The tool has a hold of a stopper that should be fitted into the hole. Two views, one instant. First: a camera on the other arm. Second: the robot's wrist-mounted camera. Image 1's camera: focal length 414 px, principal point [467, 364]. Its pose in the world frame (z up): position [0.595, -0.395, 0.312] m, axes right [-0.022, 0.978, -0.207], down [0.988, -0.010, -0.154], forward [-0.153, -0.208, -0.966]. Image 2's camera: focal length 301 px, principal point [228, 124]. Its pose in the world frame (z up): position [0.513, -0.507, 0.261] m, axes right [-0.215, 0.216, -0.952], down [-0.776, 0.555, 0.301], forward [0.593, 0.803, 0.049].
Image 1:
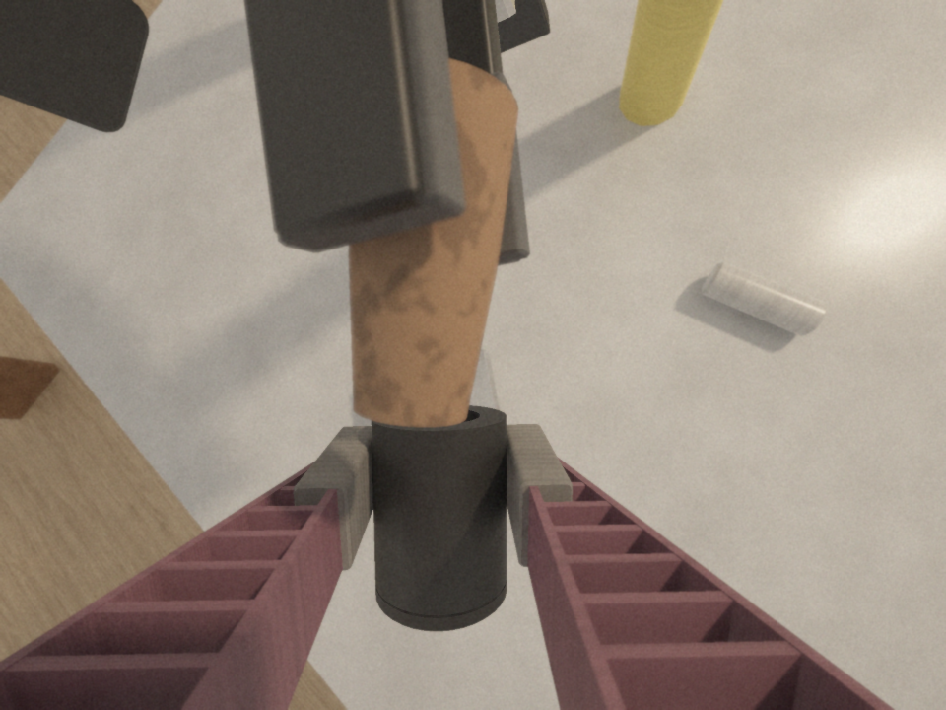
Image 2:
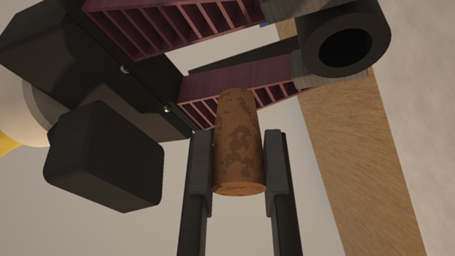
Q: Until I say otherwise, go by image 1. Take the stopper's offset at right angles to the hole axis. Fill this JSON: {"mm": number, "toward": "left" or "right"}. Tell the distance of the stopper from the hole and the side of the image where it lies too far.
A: {"mm": 5, "toward": "left"}

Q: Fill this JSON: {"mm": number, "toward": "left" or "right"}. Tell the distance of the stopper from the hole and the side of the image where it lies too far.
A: {"mm": 5, "toward": "left"}

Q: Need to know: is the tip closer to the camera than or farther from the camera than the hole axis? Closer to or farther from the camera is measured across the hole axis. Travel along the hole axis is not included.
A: Closer

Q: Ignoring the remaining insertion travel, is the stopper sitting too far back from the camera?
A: No.

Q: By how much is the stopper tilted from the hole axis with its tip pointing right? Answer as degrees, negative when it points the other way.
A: -6

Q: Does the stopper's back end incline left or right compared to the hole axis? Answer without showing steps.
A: Right

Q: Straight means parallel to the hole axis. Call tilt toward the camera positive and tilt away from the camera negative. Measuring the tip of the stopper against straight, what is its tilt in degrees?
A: -3°

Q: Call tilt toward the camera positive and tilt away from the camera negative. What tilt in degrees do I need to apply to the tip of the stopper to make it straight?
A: +3°
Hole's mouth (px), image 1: [439, 415]
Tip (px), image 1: [411, 411]
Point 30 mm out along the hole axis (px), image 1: [437, 288]
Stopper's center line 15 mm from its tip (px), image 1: [421, 295]
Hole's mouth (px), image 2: [344, 49]
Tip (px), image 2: [236, 98]
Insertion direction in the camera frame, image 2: [0.00, -0.83, 0.55]
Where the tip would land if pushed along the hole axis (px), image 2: [236, 81]
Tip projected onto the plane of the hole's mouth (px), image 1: [412, 479]

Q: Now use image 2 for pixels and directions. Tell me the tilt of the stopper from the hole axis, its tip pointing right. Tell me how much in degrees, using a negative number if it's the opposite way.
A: 1

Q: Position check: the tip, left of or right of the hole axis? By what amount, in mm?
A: 44 mm left

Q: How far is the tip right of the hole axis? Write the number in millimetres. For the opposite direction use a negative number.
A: -44

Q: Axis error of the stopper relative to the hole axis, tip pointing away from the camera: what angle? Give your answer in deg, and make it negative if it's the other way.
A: -7
